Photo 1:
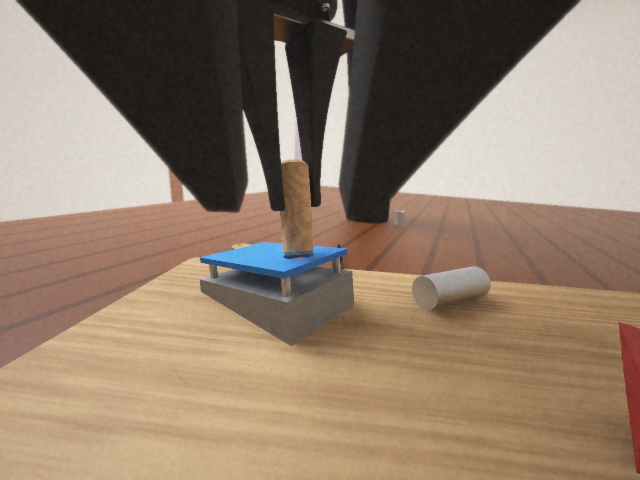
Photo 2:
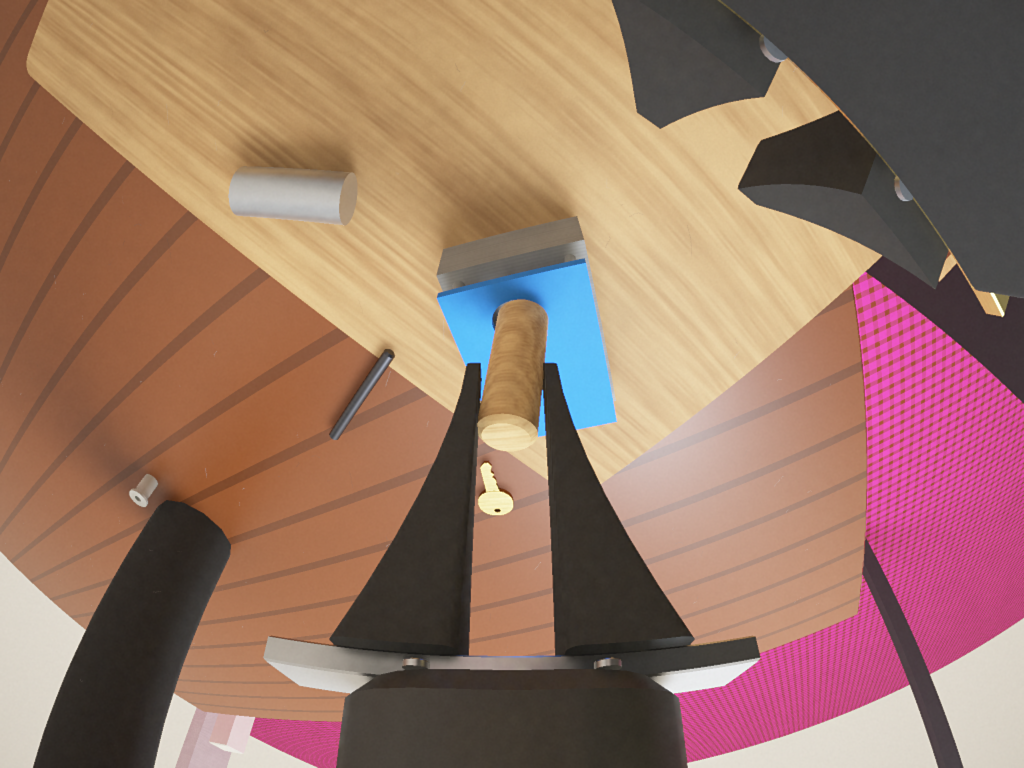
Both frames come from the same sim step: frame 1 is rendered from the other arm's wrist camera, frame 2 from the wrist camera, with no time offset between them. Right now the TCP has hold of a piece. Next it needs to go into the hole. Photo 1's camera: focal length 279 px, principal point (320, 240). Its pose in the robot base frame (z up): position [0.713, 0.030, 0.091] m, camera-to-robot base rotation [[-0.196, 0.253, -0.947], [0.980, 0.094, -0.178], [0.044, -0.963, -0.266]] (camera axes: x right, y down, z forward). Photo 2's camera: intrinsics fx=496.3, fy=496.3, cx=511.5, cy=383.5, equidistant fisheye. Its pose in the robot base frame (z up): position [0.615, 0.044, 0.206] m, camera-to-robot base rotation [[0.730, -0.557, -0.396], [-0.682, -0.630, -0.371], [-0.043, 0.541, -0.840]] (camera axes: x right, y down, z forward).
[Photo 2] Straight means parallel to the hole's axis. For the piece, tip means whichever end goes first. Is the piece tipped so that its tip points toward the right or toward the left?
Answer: Its tip points toward the right.
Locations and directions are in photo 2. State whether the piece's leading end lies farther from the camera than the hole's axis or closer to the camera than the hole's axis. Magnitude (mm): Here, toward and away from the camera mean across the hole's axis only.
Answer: closer, 3.7 mm
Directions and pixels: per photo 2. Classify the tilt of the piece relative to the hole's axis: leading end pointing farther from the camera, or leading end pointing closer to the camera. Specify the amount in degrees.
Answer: closer, 7.9°
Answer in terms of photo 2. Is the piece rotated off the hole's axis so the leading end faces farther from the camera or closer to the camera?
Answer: closer
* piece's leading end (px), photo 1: (298, 254)
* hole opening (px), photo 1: (299, 255)
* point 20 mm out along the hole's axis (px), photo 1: (295, 223)
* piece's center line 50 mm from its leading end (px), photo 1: (292, 171)
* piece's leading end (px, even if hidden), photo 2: (523, 315)
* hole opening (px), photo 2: (517, 321)
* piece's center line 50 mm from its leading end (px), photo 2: (508, 424)
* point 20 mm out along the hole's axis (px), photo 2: (517, 354)
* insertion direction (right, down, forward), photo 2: [0.00, -0.67, 0.75]
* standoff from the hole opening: 1.5 mm
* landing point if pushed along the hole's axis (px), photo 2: (523, 313)
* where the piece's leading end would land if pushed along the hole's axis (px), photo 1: (298, 256)
